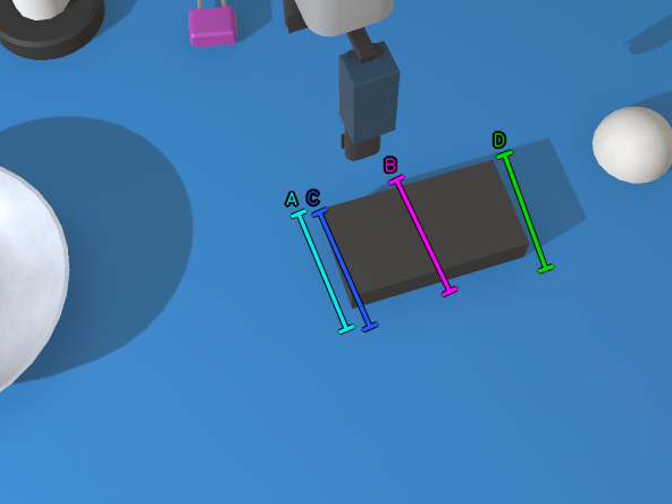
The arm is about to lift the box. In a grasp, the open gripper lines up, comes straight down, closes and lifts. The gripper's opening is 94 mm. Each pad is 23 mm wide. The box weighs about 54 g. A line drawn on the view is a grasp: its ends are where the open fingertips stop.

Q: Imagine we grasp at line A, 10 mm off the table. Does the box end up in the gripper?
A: No
